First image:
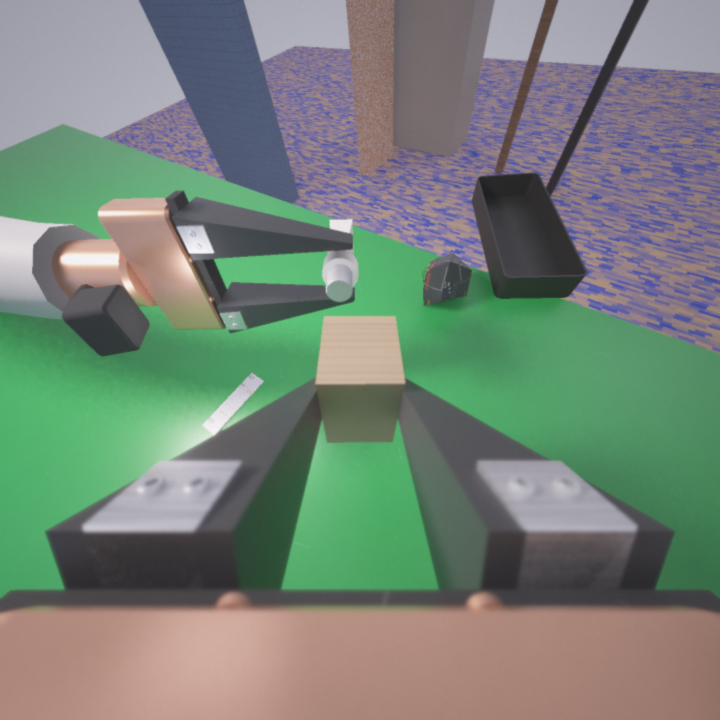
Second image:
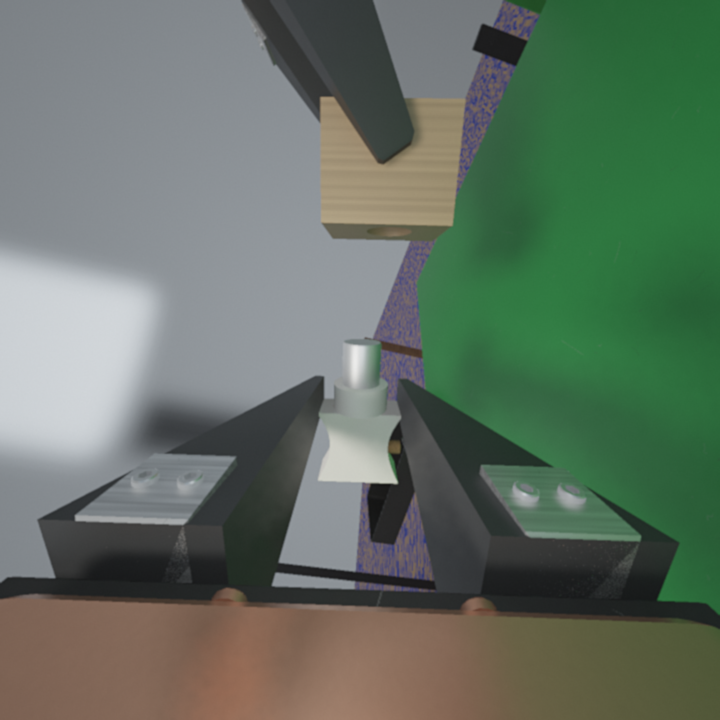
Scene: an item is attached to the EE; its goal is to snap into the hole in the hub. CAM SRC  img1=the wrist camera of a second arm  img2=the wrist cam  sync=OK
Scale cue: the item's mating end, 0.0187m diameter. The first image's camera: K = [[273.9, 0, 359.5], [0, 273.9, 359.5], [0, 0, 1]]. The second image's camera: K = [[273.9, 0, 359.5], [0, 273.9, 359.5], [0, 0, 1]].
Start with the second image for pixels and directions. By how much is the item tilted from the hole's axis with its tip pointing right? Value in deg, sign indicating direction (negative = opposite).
0
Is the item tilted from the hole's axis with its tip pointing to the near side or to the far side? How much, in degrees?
0 deg
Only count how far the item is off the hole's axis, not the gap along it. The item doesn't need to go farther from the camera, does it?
Yes, it does.
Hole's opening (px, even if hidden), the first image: x=353, y=355
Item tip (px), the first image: x=339, y=291
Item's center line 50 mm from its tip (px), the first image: x=341, y=256
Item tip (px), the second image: x=362, y=341
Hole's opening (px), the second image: x=389, y=231
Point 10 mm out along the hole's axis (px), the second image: x=387, y=254
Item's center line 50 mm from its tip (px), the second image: x=359, y=434
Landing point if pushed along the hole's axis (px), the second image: x=366, y=226
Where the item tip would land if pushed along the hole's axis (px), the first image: x=335, y=342
